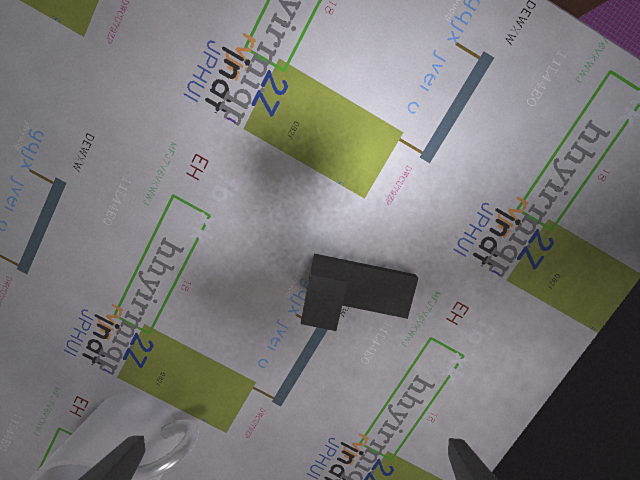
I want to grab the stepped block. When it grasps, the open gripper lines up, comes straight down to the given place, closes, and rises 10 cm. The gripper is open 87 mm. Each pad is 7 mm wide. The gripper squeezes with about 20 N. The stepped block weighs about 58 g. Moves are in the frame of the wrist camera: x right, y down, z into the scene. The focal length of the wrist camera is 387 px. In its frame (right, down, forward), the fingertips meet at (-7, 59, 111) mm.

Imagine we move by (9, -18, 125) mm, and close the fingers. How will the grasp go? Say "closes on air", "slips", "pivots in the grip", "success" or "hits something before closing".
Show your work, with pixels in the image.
Open fingertips: (252, 307) and (394, 307)
Their height above the table: 65 mm
Way in: clear.
Between the pads: nothing. They close 5 mm short of it.
Answer: closes on air
